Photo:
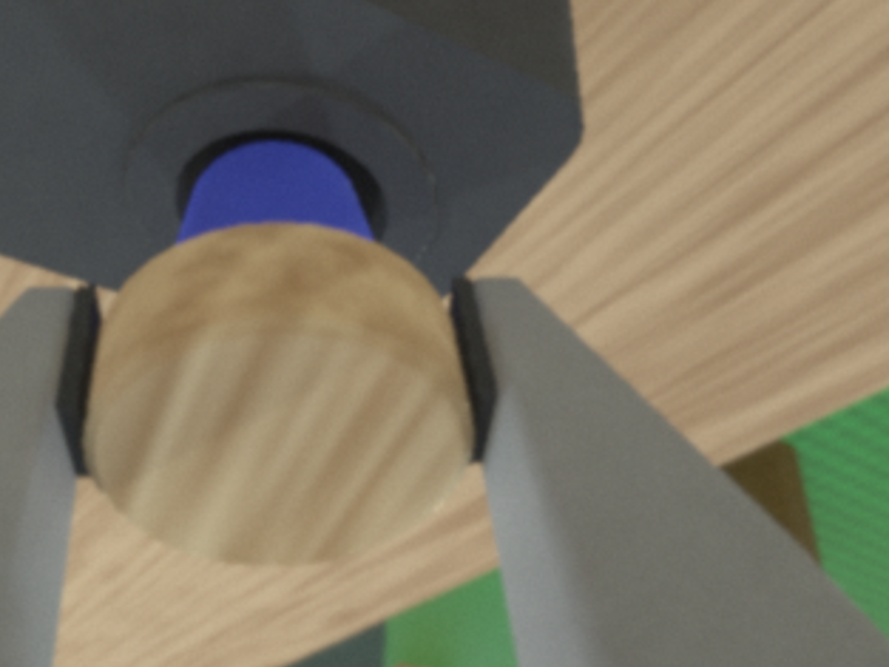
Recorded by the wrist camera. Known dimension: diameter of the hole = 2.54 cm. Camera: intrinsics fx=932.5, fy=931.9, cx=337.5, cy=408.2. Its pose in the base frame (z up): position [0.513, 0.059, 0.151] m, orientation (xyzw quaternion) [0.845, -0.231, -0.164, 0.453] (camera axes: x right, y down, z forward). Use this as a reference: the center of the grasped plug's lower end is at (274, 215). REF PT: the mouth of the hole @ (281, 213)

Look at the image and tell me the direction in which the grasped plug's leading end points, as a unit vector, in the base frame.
[-0.20, -0.07, -0.98]

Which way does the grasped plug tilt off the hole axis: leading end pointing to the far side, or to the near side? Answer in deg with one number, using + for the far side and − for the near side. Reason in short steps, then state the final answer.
Leading end at (274, 215)
30 mm back along its center line: (280, 406)
If it were straight, that would be at (242, 436)
The difference has a component of 29.3 px to the near side
At about 5.34 px/mm, that's 29.3 / 5.34 = 5.5 mm
Its tail end leans asin(5.5 / 30) = 11° that way, so its leading end points to the far side
Answer: 11

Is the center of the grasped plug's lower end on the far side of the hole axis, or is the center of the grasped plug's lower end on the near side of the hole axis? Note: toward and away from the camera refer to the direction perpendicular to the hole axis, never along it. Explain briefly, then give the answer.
Leading end at (274, 215), hole at (281, 213)
Gap along the axis ≈ 2.2 mm
Pushed straight in, it lands at (276, 201)
Its miss has a component of 10.5 px to the near side
Scale that way ≈ 6.0 px/mm
Offset = 10.5 / 6.0 = 1.8 mm
Answer: Near side

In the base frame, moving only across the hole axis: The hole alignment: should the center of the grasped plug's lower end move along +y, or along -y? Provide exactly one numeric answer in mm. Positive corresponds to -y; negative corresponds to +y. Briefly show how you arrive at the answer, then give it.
Move right ≈ 0.8 mm, along [0.75, -0.66, 0.00]
Move to the far side ≈ 1.7 mm, along [-0.66, -0.75, 0.00]
y: 0.8 × -0.66 + 1.7 × -0.75 = -1.8 mm
Answer: 1.8

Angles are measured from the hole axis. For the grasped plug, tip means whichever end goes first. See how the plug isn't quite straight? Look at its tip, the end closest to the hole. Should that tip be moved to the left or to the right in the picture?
Right

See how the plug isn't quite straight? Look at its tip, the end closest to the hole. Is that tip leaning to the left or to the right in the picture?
Left

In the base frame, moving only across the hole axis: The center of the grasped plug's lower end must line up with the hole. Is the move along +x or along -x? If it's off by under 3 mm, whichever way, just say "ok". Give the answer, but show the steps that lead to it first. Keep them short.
Move right ≈ 0.8 mm, along [0.75, -0.66, 0.00]
Move to the far side ≈ 1.7 mm, along [-0.66, -0.75, 0.00]
x: 0.8 × 0.75 + 1.7 × -0.66 = -0.5 mm
Answer: ok

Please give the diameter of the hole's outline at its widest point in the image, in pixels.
215 px

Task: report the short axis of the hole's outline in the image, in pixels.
150 px

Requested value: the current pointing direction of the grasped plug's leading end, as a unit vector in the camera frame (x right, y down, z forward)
[-0.06, -0.74, 0.67]

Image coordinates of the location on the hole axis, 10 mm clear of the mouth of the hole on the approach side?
(272, 277)

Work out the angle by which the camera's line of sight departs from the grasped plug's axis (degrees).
36°
